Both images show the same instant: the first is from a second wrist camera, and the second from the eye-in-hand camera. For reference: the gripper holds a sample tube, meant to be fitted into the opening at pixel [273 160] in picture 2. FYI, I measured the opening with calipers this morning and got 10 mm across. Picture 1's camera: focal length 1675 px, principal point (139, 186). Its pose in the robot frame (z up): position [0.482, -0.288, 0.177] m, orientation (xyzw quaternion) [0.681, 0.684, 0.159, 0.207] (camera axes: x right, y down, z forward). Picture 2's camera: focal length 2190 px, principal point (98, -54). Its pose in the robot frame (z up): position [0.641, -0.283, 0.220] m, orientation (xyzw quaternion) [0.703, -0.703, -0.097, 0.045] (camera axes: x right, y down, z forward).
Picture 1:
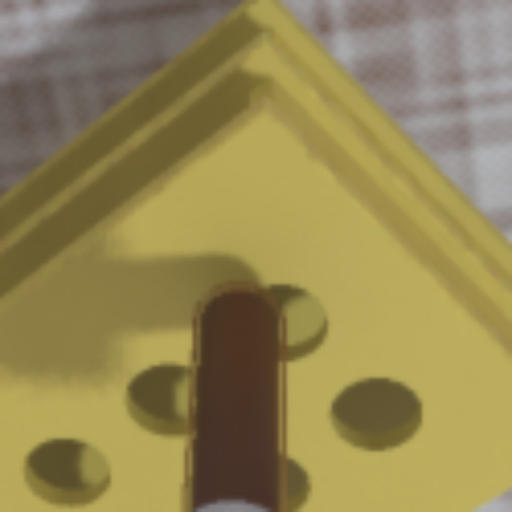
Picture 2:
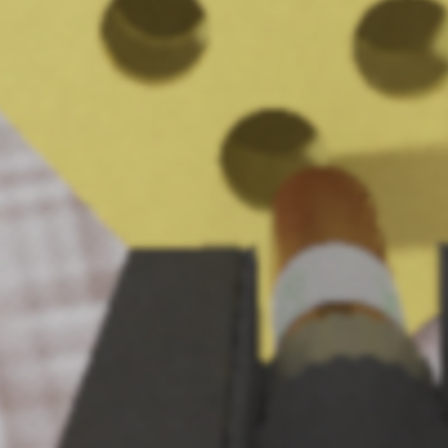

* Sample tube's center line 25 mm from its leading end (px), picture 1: (234, 489)
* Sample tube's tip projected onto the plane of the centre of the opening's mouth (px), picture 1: (240, 293)
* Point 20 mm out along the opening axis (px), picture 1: (282, 443)

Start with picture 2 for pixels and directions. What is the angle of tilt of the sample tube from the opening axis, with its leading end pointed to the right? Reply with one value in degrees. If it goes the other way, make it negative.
0
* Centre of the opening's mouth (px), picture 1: (281, 323)
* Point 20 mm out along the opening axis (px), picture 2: (274, 233)
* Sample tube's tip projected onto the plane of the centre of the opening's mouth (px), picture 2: (322, 202)

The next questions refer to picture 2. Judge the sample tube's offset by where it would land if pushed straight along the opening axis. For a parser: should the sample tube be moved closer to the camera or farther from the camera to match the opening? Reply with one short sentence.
It should be moved closer to the camera.
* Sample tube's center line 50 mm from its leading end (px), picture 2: (346, 383)
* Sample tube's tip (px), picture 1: (239, 312)

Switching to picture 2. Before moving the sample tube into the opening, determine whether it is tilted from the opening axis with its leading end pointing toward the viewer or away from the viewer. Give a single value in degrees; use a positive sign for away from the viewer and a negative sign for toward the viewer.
+6

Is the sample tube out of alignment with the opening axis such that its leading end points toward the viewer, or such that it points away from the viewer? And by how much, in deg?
Away, 6 degrees
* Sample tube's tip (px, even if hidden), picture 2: (323, 214)

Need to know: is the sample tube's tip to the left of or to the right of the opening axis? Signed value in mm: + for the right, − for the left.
+4.1
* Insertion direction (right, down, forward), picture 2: [0.07, -0.20, 0.98]
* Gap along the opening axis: 3.6 mm
